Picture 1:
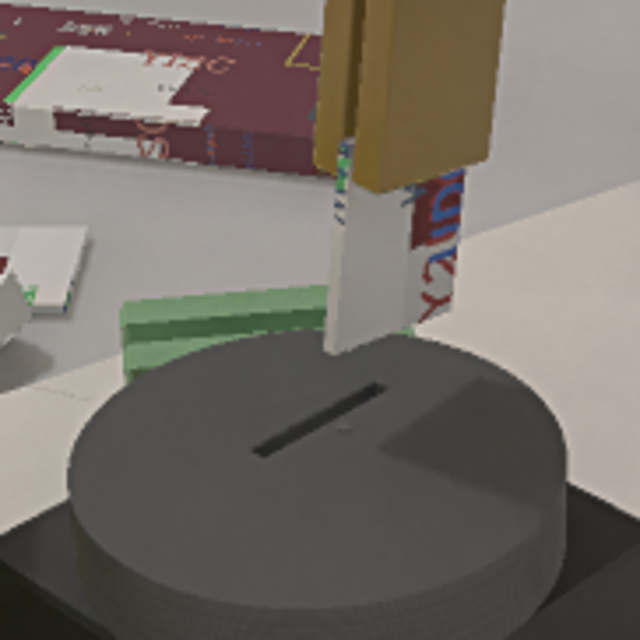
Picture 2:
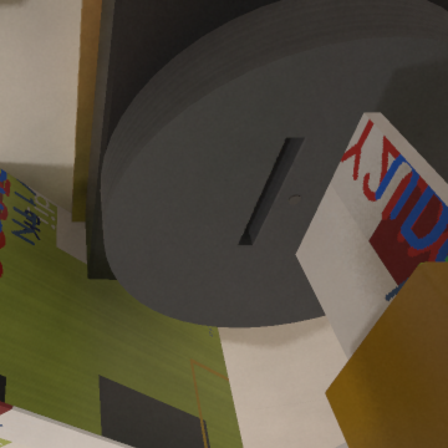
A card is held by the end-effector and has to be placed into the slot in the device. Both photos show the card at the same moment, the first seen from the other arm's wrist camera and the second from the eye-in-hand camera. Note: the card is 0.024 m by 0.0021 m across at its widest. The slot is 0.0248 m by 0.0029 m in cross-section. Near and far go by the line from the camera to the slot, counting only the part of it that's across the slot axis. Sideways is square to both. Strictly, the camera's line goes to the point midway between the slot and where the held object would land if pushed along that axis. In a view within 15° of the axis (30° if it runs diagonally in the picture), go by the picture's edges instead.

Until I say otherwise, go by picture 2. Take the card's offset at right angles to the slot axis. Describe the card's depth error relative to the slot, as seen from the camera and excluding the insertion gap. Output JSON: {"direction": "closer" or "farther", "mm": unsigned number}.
{"direction": "closer", "mm": 7.8}
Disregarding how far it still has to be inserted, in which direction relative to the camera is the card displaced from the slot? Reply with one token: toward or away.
toward
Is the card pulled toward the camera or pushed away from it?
pulled
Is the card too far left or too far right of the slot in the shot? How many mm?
Right, 8.7 mm
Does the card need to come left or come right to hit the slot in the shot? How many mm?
Left, 8.7 mm
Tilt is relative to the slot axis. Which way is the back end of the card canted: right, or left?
It's canted right.
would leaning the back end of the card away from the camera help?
yes
